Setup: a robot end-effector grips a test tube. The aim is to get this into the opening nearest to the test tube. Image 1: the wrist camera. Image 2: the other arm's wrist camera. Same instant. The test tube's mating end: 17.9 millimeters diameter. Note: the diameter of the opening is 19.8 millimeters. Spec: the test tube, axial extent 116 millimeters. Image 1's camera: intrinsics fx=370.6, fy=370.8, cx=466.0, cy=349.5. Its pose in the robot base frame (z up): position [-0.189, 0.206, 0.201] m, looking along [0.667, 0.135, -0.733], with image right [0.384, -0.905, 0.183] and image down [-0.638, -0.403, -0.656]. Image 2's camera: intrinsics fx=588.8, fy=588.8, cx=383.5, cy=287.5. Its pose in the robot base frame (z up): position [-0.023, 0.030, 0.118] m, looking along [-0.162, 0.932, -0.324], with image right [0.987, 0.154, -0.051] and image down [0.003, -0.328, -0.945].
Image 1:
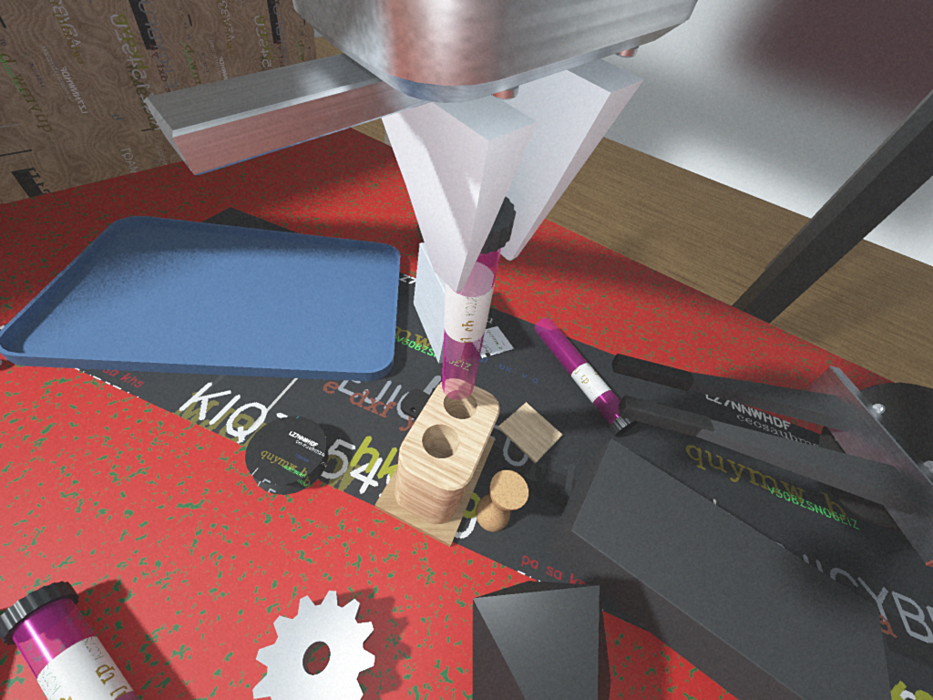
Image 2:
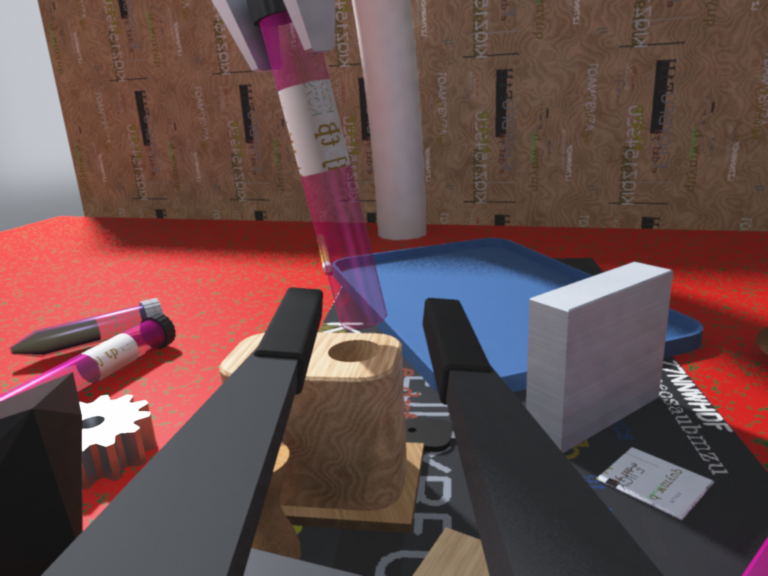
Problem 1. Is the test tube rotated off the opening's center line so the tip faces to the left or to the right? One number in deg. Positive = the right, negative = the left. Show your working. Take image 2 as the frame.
Tip at (364, 321)
50 mm back along its center line: (331, 191)
If it were straight, that would be at (355, 188)
The difference has a component of 25.0 px to the left
At about 2.86 px/mm, that's 25.0 / 2.86 = 8.7 mm
Its tail end leans asin(8.7 / 50) = 10° that way, so its tip points to the right
Final answer: 10

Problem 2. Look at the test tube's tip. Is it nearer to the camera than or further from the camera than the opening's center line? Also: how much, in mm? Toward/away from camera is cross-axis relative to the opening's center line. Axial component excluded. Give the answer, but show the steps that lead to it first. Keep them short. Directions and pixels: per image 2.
Image 2: tip at (364, 321), opening at (354, 350)
Image 1: tip at (457, 386), opening at (460, 404)
Let g be the gap along the axis, d the offset away from image 2's camera, and s the offset to the right in image 2
s ≈ 4.7 mm
In image 2 it looks 10.3 mm out along the axis: 0.91 g + 0.42 d = 10.3
In image 1 it looks -4.4 mm across the axis (right is positive): -1.0 d - 0.06 s = -4.4
Solving: g = 9.4 mm, d = 4.1 mm
Final answer: 4.1 mm further

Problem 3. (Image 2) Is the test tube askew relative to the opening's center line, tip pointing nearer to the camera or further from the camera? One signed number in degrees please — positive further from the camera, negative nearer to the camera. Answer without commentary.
-5
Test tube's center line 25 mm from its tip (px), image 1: (460, 363)
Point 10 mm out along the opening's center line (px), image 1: (463, 394)
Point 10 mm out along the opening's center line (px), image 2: (352, 325)
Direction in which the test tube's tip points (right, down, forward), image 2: [0.23, 0.94, 0.25]
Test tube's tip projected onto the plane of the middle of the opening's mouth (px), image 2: (366, 345)
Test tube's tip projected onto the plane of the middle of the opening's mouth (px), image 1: (455, 395)

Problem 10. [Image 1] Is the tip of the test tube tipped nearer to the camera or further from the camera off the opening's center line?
Further

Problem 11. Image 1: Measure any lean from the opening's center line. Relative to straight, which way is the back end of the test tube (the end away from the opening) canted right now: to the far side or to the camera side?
Camera side
